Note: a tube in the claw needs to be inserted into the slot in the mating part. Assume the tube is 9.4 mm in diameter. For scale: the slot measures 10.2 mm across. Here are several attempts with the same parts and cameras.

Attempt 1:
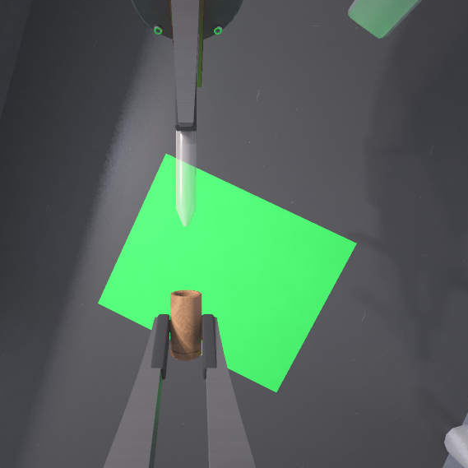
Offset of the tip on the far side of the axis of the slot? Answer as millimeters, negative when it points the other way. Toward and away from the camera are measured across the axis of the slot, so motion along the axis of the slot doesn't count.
0.0

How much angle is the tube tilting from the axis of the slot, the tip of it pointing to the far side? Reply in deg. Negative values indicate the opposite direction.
0

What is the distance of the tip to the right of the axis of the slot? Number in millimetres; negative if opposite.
0.0

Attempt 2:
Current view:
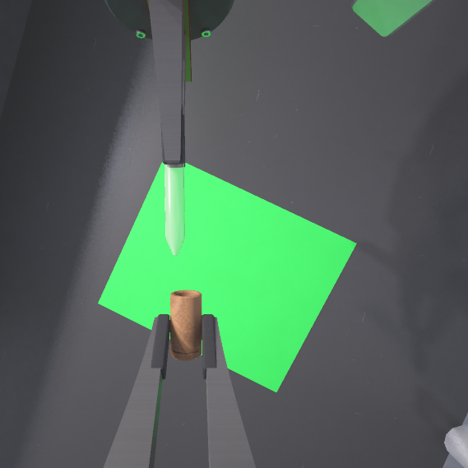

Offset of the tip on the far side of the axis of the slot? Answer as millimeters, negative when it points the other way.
0.7

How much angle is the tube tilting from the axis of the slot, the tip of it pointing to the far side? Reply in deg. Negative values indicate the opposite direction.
0

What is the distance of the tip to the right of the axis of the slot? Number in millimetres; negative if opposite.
-4.9

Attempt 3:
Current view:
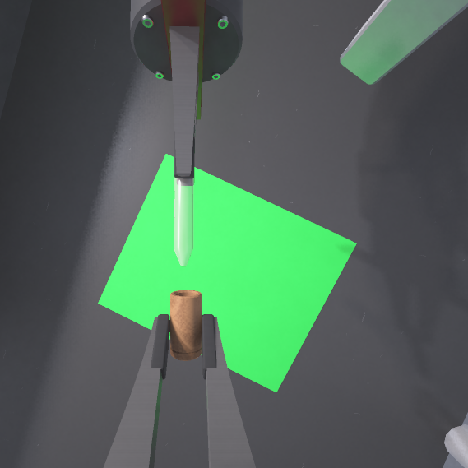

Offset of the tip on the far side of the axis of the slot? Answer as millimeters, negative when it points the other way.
-1.4

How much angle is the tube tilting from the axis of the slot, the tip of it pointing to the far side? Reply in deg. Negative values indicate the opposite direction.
-11

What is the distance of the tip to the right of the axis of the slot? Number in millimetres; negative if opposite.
-1.2

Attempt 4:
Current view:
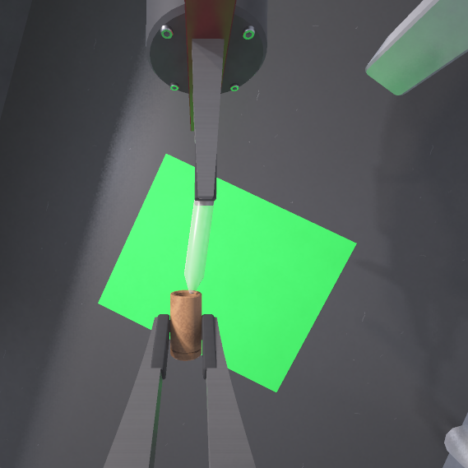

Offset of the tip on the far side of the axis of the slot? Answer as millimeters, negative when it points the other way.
-1.2

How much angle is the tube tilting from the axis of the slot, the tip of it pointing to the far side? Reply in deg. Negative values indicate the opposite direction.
0

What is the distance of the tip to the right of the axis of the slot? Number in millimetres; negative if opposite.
2.6

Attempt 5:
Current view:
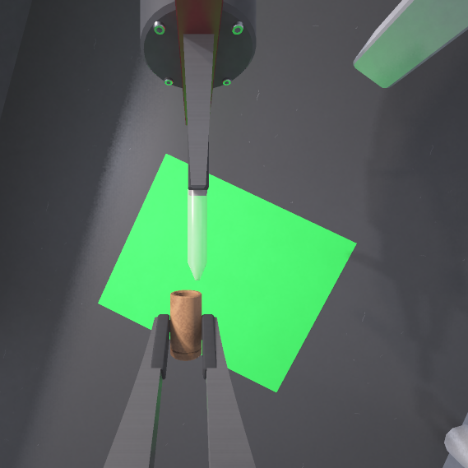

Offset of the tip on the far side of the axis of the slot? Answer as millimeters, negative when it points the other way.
3.6

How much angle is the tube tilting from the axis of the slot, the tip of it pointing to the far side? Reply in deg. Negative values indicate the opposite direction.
0

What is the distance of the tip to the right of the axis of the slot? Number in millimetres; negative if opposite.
5.5

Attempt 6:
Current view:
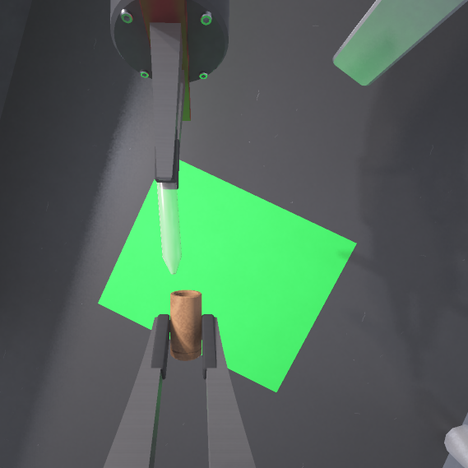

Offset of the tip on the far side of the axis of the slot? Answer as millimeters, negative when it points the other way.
2.9

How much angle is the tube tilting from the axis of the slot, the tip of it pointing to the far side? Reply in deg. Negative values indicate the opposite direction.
1

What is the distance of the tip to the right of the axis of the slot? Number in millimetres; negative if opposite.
-5.9
